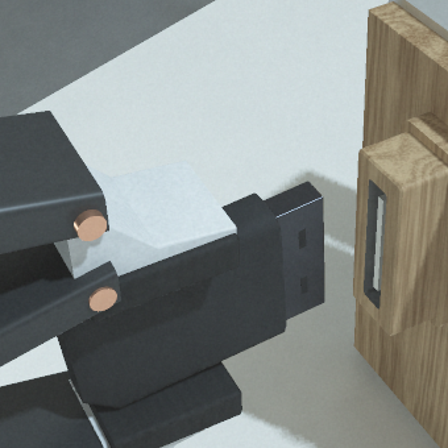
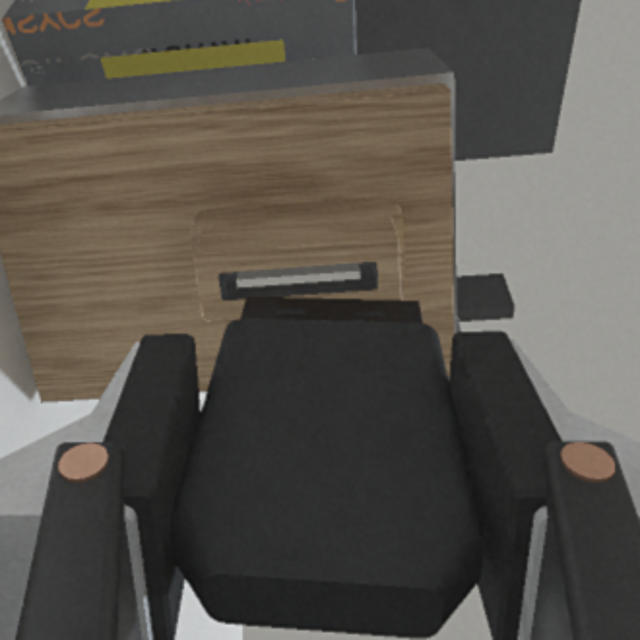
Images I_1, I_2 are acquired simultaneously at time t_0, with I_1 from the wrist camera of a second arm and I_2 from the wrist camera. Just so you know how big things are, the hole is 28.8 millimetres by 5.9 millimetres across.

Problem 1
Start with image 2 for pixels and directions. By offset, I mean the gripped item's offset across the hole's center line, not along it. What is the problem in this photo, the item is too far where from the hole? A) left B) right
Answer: B

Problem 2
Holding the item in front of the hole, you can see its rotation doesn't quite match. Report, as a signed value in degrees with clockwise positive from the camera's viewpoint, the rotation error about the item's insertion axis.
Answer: +4 degrees

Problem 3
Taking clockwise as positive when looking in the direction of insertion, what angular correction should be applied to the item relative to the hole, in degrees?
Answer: -4°

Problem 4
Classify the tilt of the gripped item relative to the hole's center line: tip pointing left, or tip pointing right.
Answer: Right

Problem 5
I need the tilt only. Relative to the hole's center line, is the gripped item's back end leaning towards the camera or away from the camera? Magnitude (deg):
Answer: 0°

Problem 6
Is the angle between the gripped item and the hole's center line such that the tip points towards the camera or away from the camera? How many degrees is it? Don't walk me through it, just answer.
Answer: 0°

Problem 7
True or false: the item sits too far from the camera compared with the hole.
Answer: False

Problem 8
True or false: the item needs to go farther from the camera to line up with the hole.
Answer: True
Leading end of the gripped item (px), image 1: (317, 244)
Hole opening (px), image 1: (374, 247)
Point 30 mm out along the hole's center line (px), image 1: (232, 302)
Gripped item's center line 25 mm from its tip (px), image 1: (196, 298)
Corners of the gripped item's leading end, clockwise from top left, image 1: (308, 179), (324, 196), (325, 302), (311, 285)
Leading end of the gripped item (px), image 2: (331, 311)
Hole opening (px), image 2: (298, 281)
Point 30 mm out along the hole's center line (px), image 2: (298, 388)
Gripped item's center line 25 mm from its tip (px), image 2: (327, 417)
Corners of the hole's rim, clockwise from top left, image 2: (217, 273), (377, 261), (378, 289), (221, 301)
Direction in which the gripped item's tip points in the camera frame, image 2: [0.10, -0.36, 0.93]
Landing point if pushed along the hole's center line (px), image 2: (328, 275)
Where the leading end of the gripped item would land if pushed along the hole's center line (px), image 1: (373, 222)

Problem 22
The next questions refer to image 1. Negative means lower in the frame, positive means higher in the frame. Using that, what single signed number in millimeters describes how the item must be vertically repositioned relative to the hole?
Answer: -4.4 mm

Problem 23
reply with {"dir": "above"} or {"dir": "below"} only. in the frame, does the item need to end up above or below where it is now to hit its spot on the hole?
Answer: {"dir": "below"}

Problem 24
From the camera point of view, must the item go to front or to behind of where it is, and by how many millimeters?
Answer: To behind, 3.5 mm
